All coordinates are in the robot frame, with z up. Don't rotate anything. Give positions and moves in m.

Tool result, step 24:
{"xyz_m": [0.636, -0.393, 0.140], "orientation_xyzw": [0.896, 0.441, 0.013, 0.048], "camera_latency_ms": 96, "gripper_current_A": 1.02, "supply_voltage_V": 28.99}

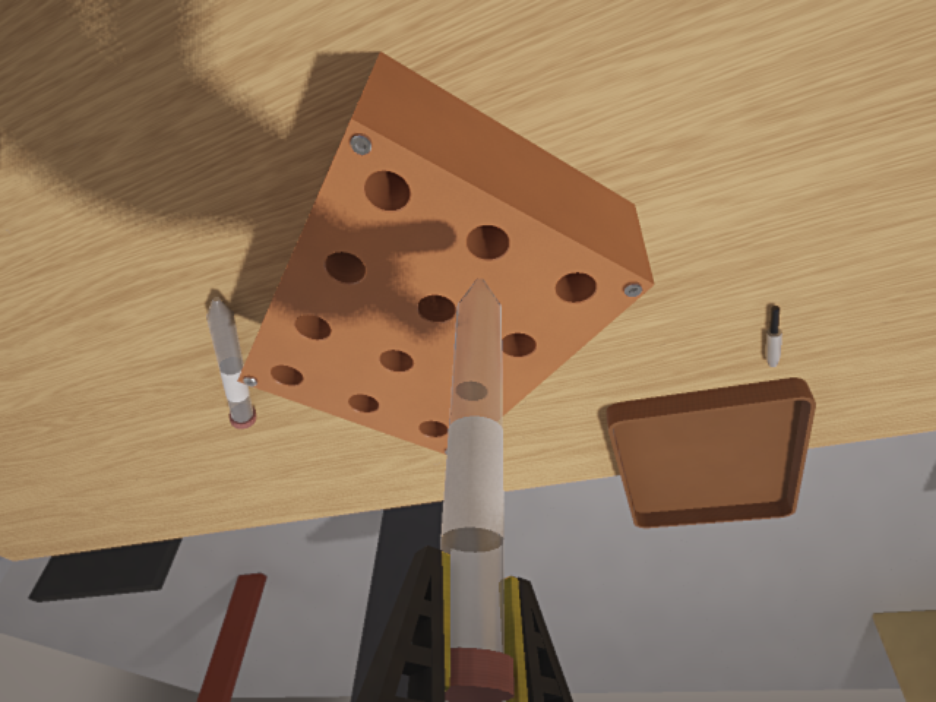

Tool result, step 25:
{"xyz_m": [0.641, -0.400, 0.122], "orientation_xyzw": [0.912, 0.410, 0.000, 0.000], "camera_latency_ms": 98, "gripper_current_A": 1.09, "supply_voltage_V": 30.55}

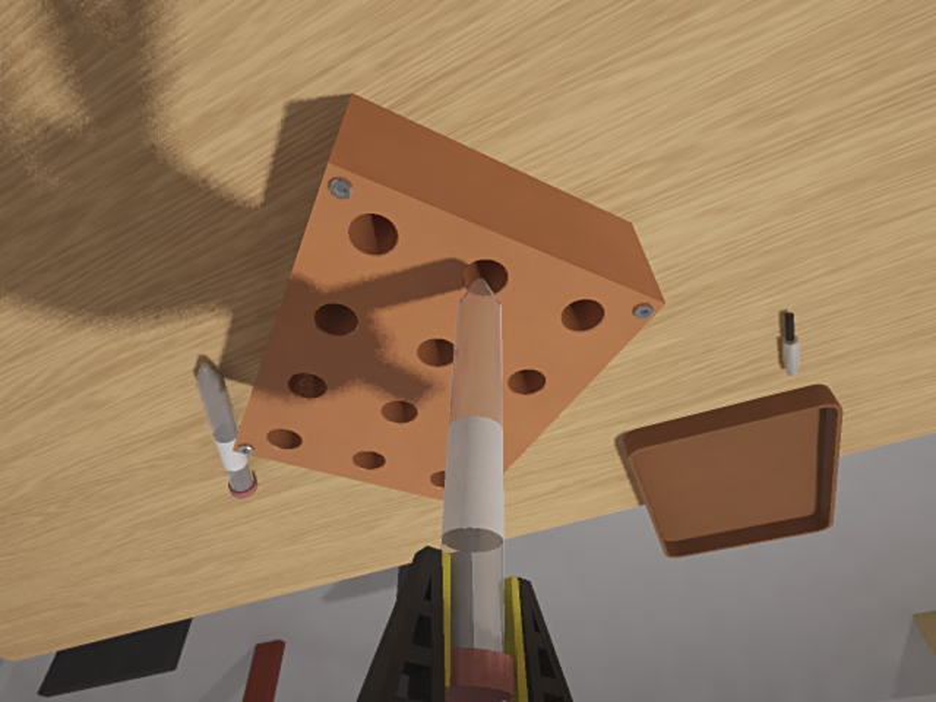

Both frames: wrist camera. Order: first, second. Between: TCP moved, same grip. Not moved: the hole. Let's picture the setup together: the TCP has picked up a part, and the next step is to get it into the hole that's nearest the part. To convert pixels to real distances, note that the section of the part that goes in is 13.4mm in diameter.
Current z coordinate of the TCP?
0.122

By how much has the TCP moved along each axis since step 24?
[0.005, -0.007, -0.018]

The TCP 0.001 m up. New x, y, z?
[0.641, -0.400, 0.123]

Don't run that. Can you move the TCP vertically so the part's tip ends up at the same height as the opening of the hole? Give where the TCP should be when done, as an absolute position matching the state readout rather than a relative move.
[0.641, -0.400, 0.115]
